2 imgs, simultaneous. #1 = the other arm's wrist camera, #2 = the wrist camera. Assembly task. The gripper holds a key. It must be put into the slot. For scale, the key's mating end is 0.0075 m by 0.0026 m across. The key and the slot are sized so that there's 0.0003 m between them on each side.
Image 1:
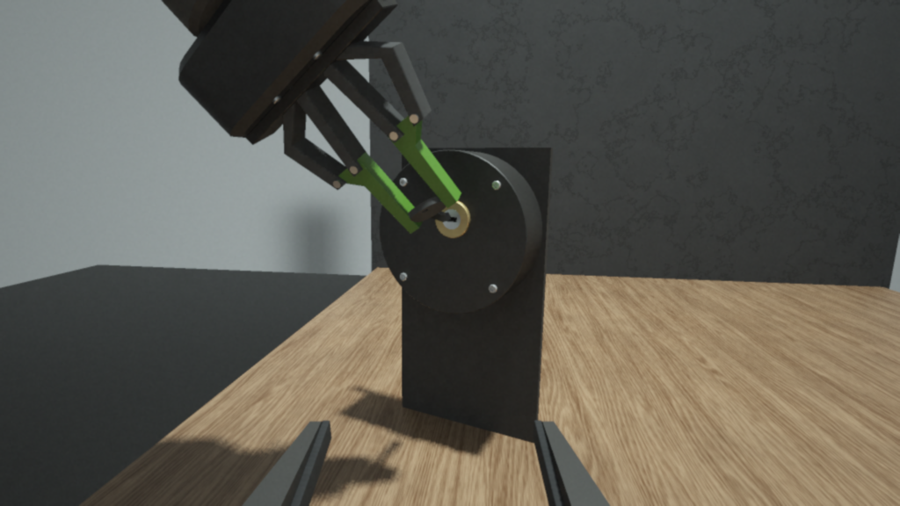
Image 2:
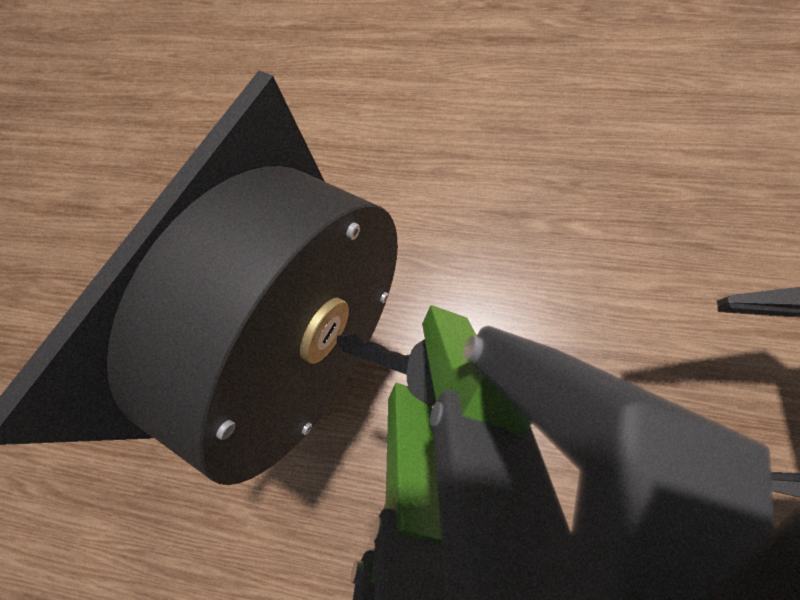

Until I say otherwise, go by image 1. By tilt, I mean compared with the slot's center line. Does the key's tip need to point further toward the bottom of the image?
No

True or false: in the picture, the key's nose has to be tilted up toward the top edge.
True

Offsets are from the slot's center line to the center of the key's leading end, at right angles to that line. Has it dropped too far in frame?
No

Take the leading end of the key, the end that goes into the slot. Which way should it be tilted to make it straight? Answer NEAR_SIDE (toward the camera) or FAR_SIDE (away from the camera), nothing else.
NEAR_SIDE

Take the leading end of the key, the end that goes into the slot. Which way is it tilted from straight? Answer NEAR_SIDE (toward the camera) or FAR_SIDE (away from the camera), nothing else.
FAR_SIDE

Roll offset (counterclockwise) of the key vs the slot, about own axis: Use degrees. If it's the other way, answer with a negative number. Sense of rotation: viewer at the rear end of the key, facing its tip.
34

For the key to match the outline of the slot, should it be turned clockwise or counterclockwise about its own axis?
clockwise

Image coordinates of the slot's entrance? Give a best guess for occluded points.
(451, 219)

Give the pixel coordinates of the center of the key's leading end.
(448, 218)

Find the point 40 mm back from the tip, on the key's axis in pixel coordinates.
(426, 209)

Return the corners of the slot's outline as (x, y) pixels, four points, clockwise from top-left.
(445, 216), (456, 217), (456, 222), (445, 221)

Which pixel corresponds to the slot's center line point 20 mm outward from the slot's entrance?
(437, 222)

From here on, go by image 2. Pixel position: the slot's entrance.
(329, 333)

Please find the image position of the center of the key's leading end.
(338, 338)

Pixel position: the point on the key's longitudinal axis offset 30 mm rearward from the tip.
(415, 364)

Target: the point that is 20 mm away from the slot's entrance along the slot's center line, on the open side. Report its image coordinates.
(377, 359)

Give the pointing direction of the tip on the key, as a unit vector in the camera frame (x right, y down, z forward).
[-0.88, -0.25, 0.41]

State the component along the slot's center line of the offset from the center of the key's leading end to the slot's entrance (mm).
4.4 mm

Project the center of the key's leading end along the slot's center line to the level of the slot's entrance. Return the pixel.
(328, 332)

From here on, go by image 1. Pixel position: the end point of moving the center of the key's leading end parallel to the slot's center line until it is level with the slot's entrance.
(451, 217)
